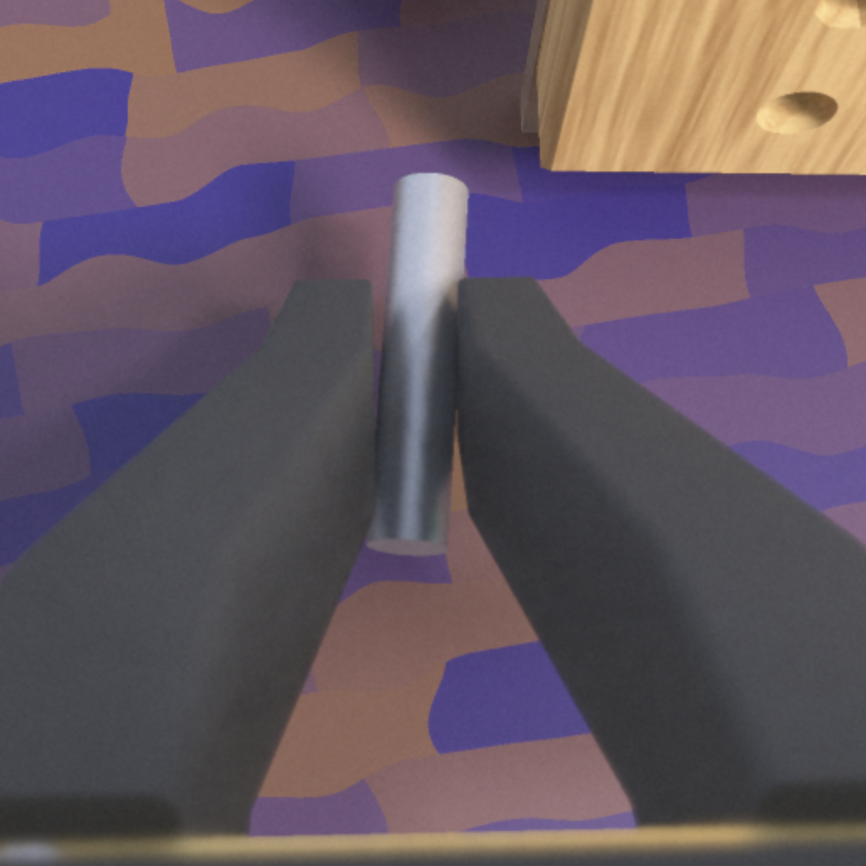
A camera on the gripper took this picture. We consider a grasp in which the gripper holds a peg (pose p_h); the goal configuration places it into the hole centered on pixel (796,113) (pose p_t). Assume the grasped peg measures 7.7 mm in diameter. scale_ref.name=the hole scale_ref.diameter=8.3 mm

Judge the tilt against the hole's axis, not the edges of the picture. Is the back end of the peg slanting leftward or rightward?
It slants leftward.

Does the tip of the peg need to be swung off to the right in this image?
No.

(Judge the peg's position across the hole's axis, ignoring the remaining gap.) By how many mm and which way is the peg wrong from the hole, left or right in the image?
38 mm left
